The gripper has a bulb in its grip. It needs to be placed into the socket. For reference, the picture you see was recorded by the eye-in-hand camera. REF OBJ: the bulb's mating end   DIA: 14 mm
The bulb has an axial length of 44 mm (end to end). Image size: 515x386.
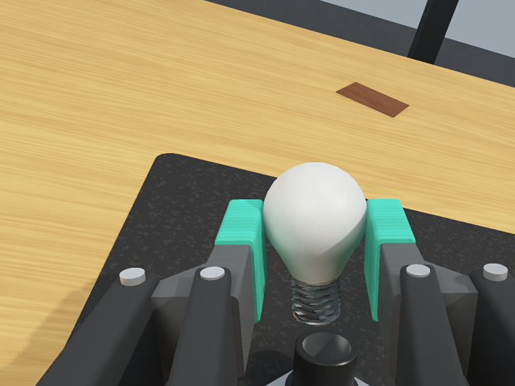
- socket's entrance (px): [326, 345]
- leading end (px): [316, 314]
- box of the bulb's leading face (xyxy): [293, 302, 339, 327]
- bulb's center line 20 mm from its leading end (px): [315, 251]
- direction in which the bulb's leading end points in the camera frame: [-0.01, 0.90, 0.44]
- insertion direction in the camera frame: [-0.10, 0.91, 0.41]
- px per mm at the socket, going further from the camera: 1.9
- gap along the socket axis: 10.7 mm
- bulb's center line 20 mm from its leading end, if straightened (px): [322, 251]
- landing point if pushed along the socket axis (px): [313, 345]
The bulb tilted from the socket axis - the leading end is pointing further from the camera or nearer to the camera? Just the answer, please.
further
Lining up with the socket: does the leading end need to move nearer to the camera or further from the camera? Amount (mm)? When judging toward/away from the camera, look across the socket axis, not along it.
0.5 mm further
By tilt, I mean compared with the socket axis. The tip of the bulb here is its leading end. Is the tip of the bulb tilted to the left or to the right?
The tip is tilted to the right.
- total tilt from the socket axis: 6°
